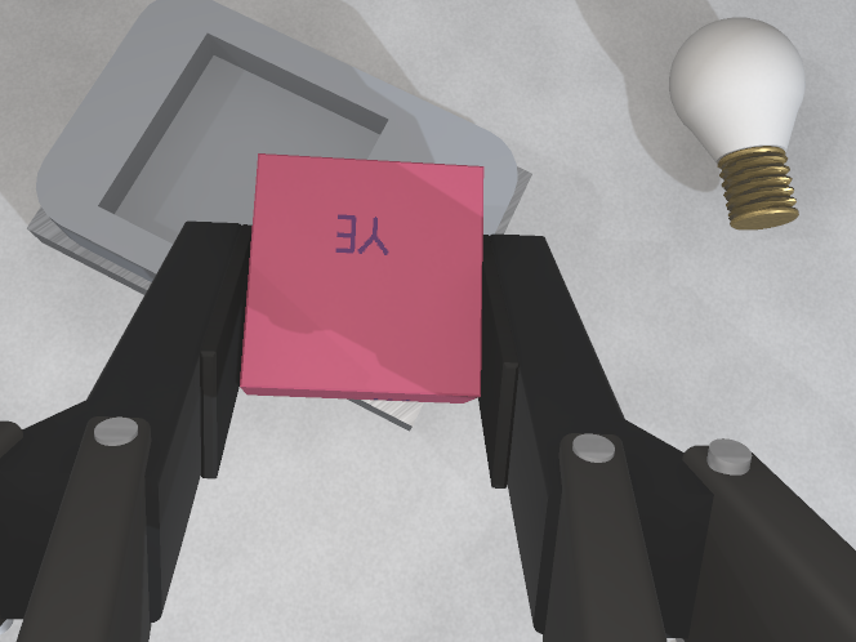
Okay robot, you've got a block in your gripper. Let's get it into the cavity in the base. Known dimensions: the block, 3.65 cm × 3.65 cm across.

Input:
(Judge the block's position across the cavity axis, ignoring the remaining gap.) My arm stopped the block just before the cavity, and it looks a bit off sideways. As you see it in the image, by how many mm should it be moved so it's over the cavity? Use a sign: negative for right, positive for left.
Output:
+16 mm
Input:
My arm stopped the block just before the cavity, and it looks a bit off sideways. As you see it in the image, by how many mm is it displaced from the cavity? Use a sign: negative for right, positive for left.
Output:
-16 mm
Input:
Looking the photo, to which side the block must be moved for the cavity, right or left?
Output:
Left
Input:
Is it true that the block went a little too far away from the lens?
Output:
No
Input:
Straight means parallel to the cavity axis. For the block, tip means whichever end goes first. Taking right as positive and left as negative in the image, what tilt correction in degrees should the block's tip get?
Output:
2°
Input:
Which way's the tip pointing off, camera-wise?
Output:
Away from the camera.
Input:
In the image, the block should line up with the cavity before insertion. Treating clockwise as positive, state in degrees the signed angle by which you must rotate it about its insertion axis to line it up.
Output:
+25°
